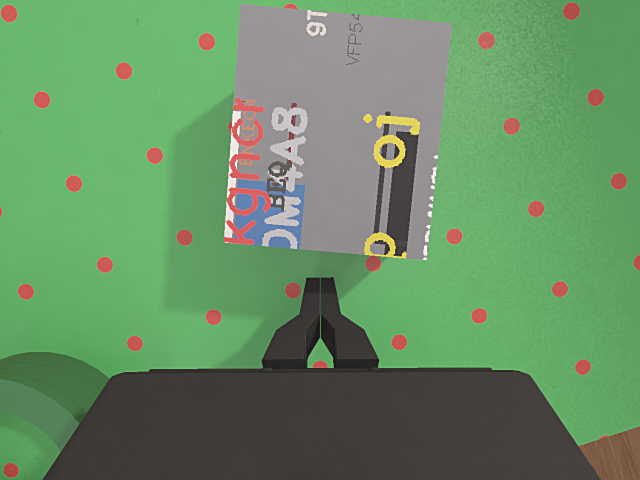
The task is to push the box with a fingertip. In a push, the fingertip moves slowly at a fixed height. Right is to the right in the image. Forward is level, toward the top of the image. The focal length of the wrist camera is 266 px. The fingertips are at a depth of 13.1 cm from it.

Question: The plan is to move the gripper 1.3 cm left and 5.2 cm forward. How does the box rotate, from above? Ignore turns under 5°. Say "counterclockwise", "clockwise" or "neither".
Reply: clockwise

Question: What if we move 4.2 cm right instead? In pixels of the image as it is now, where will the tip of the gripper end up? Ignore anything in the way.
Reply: [405, 289]

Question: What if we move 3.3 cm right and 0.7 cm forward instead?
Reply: [386, 274]
